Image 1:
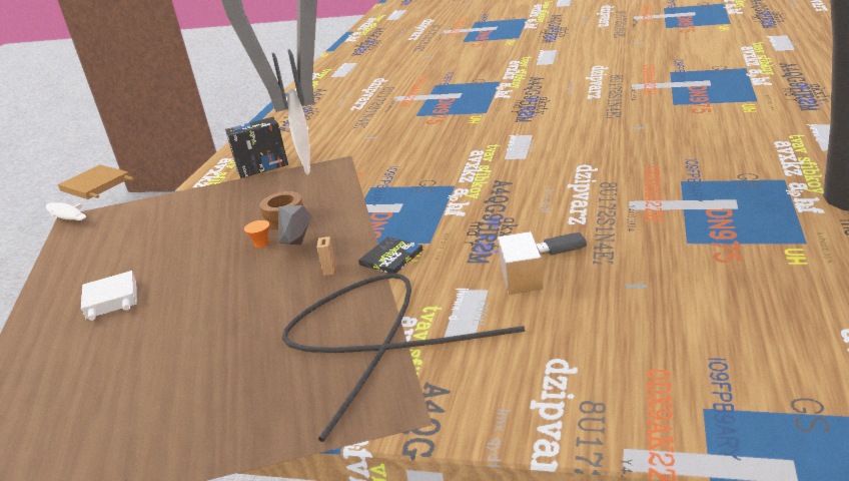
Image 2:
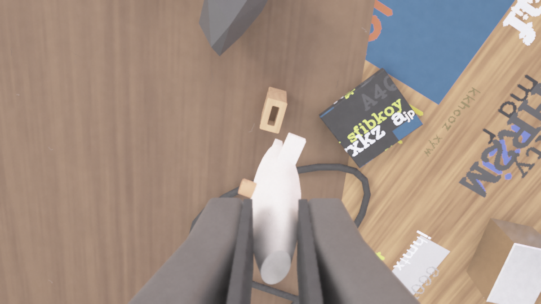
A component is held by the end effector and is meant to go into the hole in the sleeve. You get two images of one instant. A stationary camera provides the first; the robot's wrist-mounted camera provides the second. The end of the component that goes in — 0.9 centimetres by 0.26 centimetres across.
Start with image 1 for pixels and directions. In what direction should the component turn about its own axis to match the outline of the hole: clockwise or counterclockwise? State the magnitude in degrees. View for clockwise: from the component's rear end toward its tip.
counterclockwise, 7°

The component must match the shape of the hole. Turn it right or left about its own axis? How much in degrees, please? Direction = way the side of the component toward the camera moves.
right, 7°

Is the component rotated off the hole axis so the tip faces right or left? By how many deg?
left, 1°

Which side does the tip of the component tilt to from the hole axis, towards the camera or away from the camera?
away

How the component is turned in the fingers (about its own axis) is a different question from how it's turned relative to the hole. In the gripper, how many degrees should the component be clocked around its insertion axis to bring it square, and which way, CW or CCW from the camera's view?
22° CCW

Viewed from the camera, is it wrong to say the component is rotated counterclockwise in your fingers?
Yes

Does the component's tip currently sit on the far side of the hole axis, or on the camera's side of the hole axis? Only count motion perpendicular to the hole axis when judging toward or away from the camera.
far side
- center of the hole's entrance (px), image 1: (323, 242)
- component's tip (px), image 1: (308, 173)
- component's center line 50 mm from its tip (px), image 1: (296, 116)
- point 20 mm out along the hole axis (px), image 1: (318, 221)
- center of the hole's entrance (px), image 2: (273, 116)
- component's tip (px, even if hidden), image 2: (274, 147)
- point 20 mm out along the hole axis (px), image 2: (272, 127)
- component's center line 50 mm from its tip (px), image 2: (275, 216)
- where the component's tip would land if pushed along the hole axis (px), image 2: (275, 105)
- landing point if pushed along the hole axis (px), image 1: (323, 239)

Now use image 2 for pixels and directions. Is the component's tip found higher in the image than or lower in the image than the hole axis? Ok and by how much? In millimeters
higher, 5.2 mm

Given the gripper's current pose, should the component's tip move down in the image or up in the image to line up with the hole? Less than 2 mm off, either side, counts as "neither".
down
